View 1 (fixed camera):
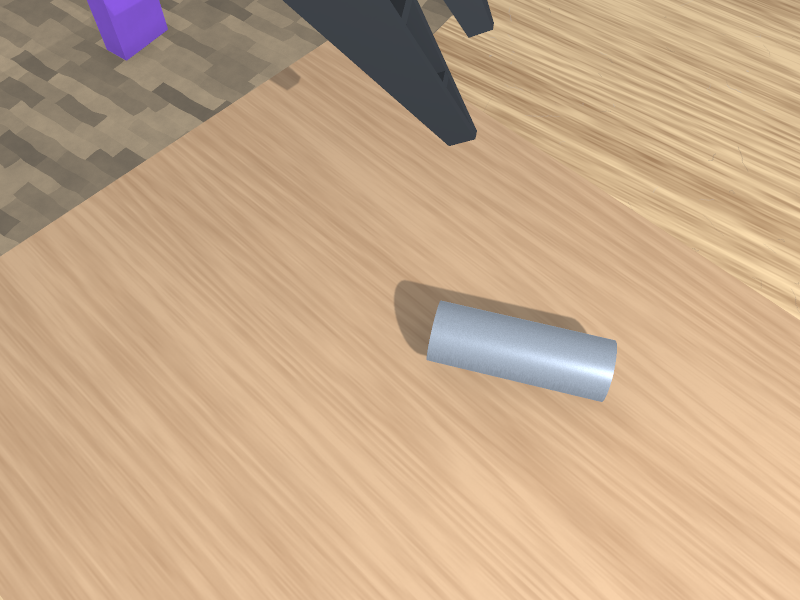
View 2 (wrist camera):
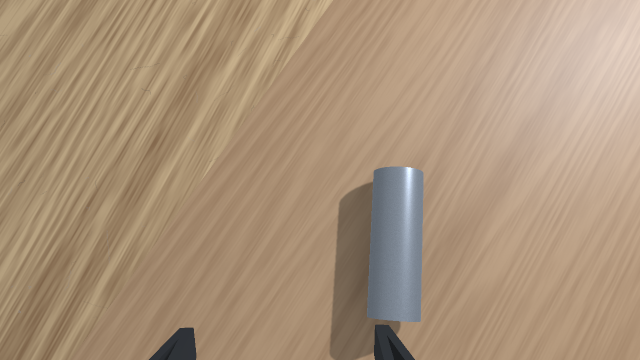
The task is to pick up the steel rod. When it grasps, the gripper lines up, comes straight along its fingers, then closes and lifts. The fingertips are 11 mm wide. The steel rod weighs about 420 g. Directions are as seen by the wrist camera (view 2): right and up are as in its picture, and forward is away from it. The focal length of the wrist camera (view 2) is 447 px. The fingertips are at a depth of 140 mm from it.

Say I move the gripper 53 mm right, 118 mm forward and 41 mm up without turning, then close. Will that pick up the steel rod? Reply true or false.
true

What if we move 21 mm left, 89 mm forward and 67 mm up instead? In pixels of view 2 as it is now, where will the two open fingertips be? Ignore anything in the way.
[203, 147] and [313, 146]

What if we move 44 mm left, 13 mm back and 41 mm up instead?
[27, 214] and [226, 212]

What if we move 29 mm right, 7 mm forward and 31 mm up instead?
[289, 240] and [459, 238]

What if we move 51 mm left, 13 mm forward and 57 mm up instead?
[56, 162] and [221, 160]

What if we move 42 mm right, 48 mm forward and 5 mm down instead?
[326, 312] and [459, 310]

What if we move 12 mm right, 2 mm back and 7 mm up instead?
[232, 321] and [413, 318]

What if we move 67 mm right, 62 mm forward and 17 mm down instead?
[382, 329] and [506, 327]
